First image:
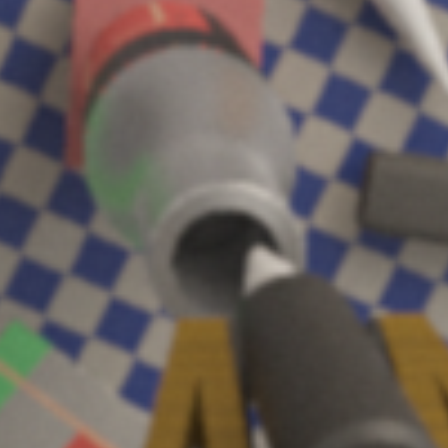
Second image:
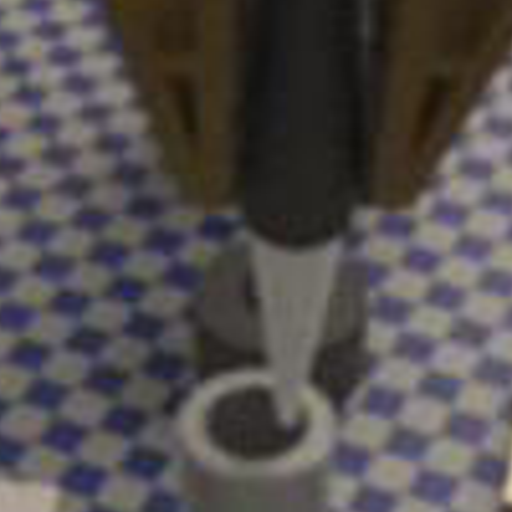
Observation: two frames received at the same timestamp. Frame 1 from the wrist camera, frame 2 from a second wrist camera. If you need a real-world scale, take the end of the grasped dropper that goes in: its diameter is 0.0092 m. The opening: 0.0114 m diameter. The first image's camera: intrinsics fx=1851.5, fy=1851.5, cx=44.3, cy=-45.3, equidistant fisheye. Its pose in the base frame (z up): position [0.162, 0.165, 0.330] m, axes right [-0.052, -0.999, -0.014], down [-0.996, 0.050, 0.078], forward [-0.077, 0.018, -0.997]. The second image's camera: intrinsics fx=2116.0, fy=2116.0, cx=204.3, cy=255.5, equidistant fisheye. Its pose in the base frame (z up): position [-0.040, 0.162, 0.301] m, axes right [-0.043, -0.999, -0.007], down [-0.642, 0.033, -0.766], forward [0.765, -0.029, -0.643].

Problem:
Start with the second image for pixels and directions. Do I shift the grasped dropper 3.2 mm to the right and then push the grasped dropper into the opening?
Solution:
No. That move goes the wrong way. Move the grasped dropper 3.2 mm to the left. Then guide it straight in.
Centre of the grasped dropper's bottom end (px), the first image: (258, 257)
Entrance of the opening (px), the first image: (226, 261)
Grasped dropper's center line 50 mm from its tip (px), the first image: (332, 415)
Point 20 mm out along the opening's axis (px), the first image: (244, 314)
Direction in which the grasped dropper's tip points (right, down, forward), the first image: [0.00, -0.08, 1.00]
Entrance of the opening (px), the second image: (256, 422)
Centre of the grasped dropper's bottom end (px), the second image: (287, 418)
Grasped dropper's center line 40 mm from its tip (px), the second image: (302, 105)
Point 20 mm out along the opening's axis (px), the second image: (258, 275)
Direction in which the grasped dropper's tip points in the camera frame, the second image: [-0.01, 0.77, 0.64]
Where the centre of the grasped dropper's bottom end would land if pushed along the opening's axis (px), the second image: (287, 419)
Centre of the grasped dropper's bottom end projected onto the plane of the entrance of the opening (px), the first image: (258, 257)
